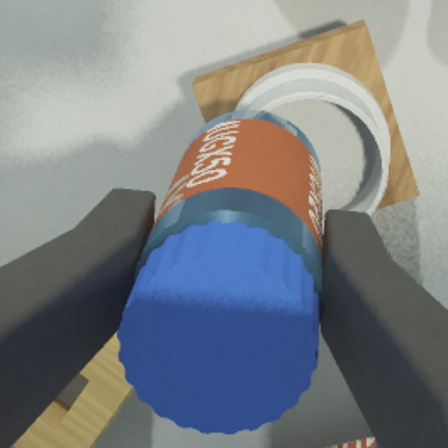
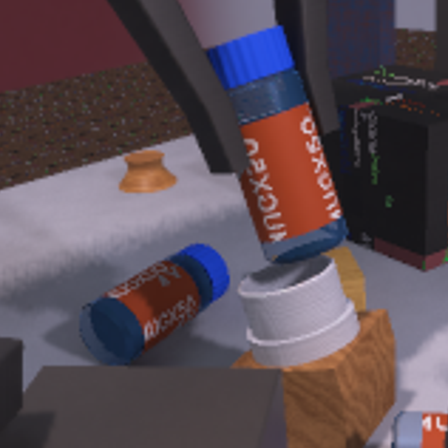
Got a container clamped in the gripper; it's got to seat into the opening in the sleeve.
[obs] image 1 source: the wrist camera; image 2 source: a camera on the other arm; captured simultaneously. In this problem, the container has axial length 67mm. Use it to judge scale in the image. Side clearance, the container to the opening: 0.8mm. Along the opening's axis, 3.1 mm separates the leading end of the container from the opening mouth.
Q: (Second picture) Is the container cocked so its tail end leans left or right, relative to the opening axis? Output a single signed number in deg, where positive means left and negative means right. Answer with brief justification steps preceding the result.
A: Leading end at (308, 250)
50 mm back along its center line: (257, 96)
If it were straight, that would be at (261, 96)
The difference has a component of 3.5 px left
At about 3.32 px/mm, that's 3.5 / 3.32 = 1.1 mm
Its tail end leans asin(1.1 / 50) = 1° that way, so its leading end points right
Answer: 1

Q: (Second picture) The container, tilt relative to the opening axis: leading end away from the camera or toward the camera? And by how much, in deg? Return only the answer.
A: 4 degrees toward

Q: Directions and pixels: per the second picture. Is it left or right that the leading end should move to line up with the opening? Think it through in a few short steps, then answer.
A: Leading end at (308, 250), opening at (285, 273)
Gap along the axis ≈ 3.1 mm
Pushed straight in, it lands at (310, 259)
Its miss has a component of 29.0 px right
Scale that way ≈ 3.12 px/mm
Offset = 29.0 / 3.12 = 9.3 mm
Answer: left

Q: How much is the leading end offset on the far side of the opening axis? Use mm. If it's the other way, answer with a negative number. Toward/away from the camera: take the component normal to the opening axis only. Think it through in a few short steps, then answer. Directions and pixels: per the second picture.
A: The second picture: leading end at (308, 250), opening at (285, 273)
The first picture: leading end at (251, 174), opening at (309, 170)
Let g be the gap along the axis, d the offset away from the second picture's camera, and s the offset to the right in the second picture
s ≈ 9.3 mm
In the second picture it looks 4.9 mm out along the axis: 0.96 g + 0.29 d - 0.01 s = 4.9
In the first picture it looks -11.6 mm across the axis (right is positive): -0.66 d - 0.75 s = -11.6
Solving: g = 3.1 mm, d = 7.0 mm
Answer: 7.0
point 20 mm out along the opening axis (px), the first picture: (311, 201)
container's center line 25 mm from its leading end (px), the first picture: (242, 223)
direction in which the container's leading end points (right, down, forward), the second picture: [0.31, 0.90, 0.31]
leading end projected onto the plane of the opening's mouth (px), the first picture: (252, 170)
